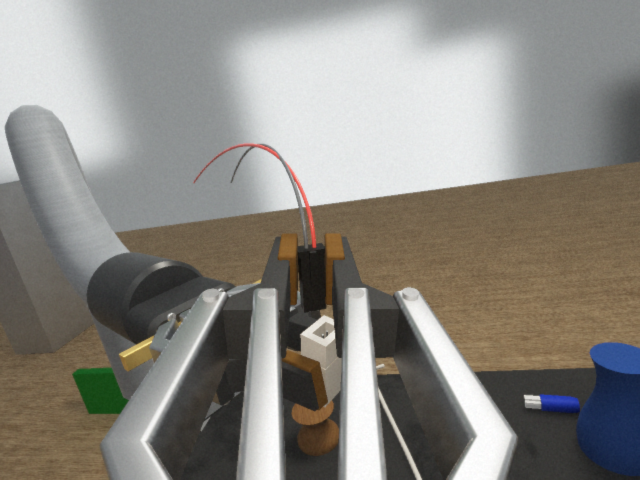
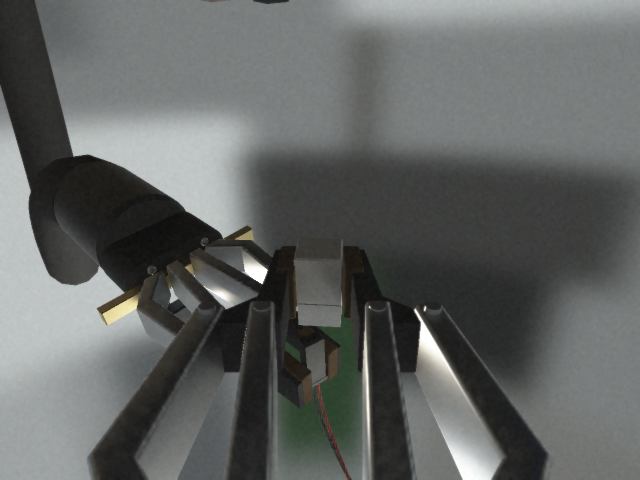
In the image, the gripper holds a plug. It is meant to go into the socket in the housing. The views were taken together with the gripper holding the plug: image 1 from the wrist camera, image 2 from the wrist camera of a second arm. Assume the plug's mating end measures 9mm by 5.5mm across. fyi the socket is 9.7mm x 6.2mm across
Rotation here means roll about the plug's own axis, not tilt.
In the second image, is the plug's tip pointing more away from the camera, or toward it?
Toward
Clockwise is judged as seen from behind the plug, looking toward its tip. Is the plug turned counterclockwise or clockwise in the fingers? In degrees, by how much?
Counterclockwise, 14.5°
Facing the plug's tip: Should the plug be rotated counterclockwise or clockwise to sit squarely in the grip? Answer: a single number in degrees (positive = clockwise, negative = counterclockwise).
-14.5
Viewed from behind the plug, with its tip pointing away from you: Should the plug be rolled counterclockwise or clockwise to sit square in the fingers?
Clockwise
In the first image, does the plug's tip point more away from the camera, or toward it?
Away
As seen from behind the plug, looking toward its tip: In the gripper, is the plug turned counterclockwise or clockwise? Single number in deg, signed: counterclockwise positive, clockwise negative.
14.5
